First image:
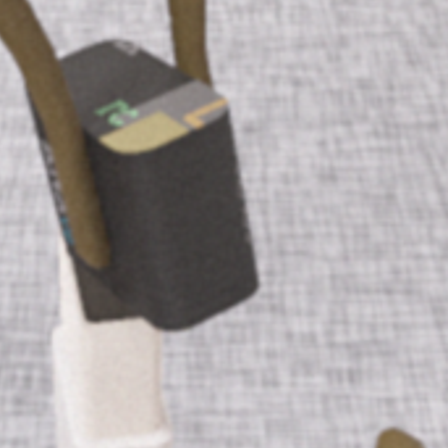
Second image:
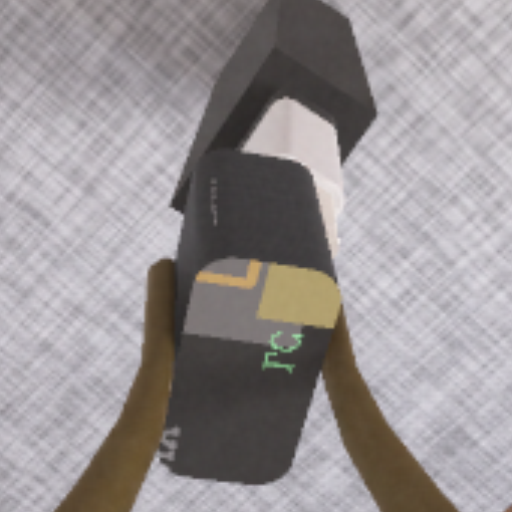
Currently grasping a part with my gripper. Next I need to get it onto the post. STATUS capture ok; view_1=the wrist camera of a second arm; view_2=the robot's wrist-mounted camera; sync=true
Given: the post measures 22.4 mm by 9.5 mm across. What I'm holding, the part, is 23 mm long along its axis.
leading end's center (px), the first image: (160, 267)
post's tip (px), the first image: (108, 270)
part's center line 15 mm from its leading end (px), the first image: (135, 156)
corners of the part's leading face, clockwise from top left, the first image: (56, 247), (153, 201), (273, 289), (168, 342)
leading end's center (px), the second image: (236, 254)
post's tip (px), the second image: (258, 295)
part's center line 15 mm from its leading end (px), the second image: (242, 330)
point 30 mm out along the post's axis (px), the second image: (245, 429)
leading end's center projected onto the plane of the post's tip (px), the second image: (237, 246)
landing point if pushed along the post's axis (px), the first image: (159, 285)
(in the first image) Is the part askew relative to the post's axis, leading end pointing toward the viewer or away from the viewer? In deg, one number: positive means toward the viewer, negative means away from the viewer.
+3
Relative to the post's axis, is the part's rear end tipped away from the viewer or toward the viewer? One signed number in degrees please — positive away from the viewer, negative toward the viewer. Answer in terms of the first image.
+3
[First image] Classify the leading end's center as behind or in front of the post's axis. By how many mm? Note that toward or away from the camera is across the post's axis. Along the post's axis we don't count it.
in front, 3.0 mm
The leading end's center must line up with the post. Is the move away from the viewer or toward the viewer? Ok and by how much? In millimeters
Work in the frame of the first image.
away, 3.0 mm
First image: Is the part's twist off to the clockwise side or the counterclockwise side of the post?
counterclockwise
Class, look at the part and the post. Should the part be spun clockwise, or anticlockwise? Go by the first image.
clockwise
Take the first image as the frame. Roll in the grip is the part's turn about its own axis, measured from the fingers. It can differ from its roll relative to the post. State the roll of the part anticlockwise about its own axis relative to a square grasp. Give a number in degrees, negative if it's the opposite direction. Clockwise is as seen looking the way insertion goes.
-7
